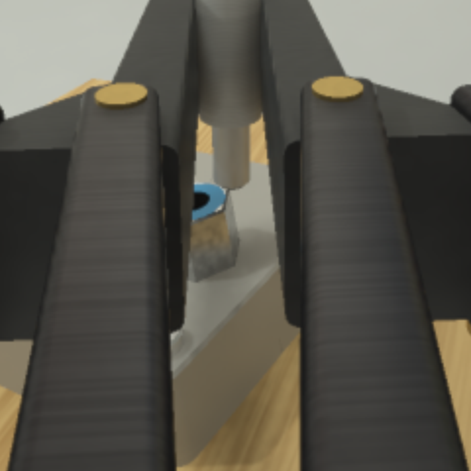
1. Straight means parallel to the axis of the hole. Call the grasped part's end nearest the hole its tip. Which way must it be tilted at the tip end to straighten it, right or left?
right

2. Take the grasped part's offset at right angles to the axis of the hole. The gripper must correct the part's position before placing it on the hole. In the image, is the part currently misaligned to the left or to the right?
To the right

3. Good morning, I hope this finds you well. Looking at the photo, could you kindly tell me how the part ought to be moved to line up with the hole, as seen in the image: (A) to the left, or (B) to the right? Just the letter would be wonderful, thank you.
A

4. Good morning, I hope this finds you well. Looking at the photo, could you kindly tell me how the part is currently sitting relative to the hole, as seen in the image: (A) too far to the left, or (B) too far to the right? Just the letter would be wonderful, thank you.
B

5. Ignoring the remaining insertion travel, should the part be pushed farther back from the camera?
Yes.
